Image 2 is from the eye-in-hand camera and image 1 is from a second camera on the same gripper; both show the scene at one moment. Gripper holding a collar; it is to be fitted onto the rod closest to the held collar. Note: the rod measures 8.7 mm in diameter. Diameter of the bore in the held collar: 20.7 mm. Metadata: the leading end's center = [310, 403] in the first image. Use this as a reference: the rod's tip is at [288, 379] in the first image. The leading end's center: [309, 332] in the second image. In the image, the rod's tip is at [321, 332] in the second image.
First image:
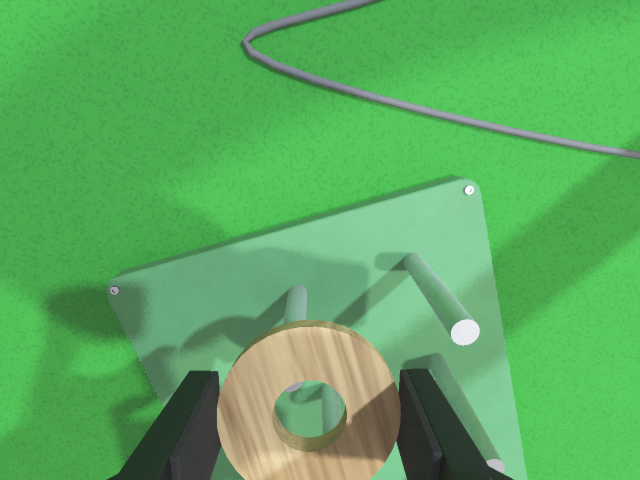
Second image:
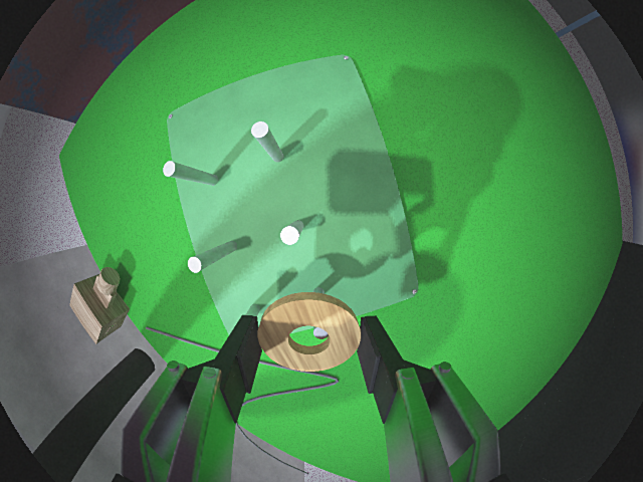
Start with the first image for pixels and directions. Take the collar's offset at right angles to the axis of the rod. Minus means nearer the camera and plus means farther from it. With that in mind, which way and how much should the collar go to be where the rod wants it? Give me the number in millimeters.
-3.5 mm
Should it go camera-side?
Yes.
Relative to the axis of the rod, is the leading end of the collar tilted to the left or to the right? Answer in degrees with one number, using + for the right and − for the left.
1
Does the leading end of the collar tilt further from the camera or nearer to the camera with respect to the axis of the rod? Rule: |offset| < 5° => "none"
further
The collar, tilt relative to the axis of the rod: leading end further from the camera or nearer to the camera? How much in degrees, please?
12° further
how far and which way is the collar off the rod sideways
6.8 mm right
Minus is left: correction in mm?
-6.8 mm
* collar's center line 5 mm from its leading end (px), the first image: [309, 413]
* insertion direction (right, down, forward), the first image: [-0.04, -0.28, 0.96]
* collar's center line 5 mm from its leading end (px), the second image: [309, 339]
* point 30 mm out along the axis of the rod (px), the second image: [324, 368]
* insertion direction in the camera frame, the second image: [-0.04, -0.14, 0.99]
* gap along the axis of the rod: 5.8 mm
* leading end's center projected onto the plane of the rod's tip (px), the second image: [309, 326]
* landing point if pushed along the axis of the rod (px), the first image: [310, 390]
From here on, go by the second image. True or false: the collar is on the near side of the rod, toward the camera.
True
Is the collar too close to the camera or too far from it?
Too close
